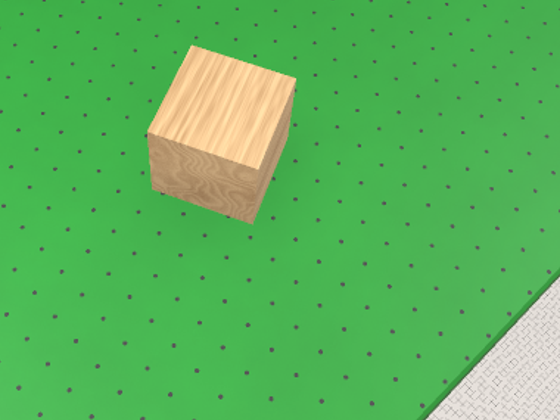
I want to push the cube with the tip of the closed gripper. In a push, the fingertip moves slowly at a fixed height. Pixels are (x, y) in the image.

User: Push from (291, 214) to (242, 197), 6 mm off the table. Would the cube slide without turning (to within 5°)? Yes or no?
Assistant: No
